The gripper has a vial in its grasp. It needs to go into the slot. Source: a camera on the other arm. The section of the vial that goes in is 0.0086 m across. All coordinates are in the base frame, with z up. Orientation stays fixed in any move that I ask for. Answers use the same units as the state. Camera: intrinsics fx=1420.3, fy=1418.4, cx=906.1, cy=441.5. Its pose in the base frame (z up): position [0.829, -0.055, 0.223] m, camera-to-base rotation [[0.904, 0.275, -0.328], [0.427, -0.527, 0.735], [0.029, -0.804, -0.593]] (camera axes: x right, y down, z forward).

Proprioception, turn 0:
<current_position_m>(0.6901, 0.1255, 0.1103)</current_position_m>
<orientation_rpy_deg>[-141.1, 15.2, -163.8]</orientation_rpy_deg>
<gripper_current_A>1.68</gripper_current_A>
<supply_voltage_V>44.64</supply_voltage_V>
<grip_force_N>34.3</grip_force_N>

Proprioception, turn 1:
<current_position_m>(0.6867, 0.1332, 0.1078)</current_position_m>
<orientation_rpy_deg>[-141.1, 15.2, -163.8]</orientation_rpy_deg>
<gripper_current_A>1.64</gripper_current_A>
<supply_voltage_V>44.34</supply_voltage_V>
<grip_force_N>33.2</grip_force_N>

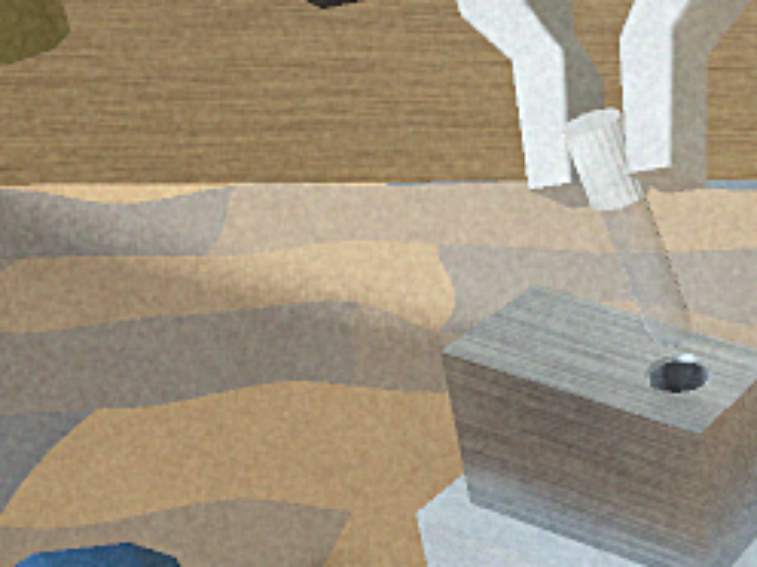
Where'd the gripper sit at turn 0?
(0.6901, 0.1255, 0.1103)

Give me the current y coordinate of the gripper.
0.1332
